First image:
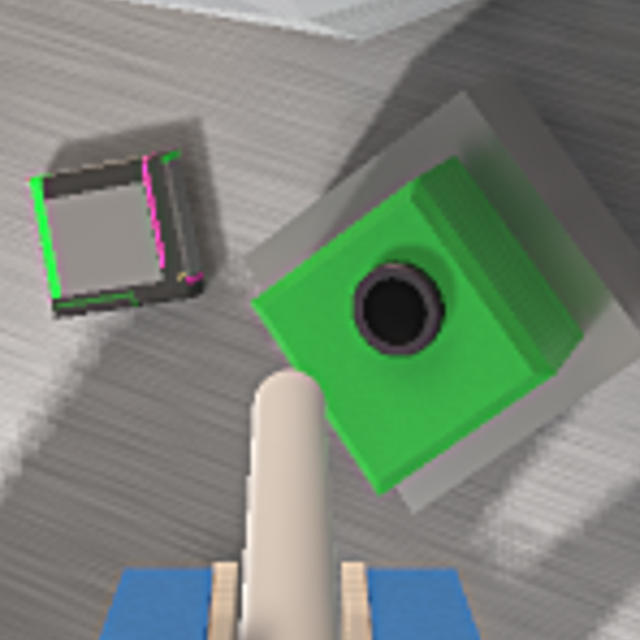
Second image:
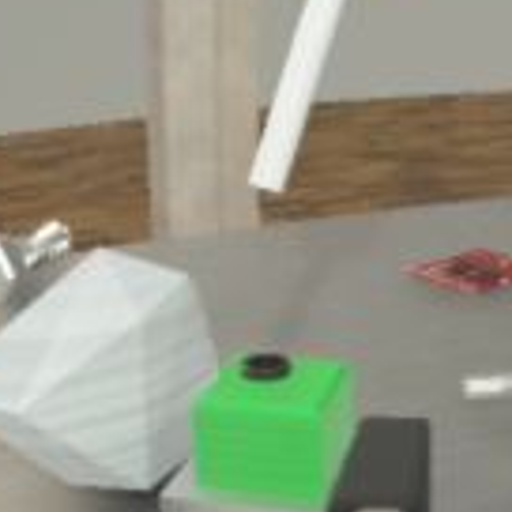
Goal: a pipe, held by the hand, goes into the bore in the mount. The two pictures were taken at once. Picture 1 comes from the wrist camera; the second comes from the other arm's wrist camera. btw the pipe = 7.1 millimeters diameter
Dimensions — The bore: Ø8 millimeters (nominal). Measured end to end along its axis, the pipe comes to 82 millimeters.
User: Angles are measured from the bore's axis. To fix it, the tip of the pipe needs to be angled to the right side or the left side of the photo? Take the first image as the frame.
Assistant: It needs to be angled to the right side.
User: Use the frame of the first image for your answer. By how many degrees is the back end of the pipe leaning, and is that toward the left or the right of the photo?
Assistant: 20°, toward the right.
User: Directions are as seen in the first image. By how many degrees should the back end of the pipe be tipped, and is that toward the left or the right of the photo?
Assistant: 20°, toward the left.
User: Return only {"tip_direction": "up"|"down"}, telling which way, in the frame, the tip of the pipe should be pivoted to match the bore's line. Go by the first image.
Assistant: {"tip_direction": "down"}
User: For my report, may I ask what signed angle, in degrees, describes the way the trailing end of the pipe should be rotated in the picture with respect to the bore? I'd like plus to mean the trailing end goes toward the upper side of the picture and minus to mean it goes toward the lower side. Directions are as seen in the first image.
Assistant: +2°
